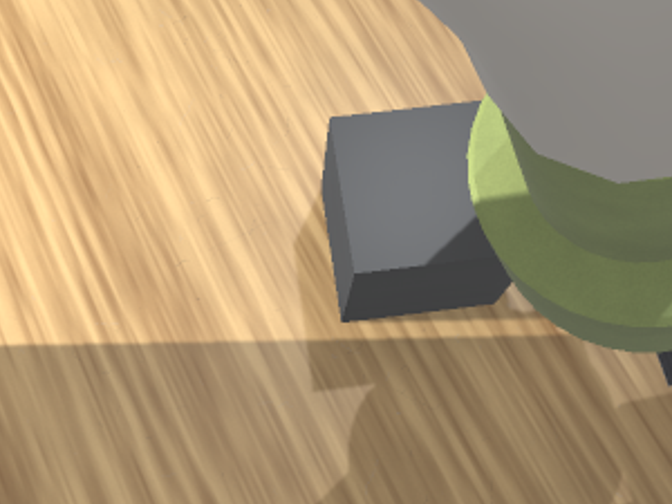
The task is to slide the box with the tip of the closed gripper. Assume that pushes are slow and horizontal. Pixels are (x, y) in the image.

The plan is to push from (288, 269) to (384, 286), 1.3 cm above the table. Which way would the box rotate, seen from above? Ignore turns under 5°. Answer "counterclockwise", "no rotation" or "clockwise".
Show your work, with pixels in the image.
In the image, it goes mostly right.
The center of mass is at (417, 216). Projected to the push's height, it's at (409, 235).
The push's line passes below the center of mass.
Pushing right, below the center of mass, turns it counterclockwise.
Answer: counterclockwise
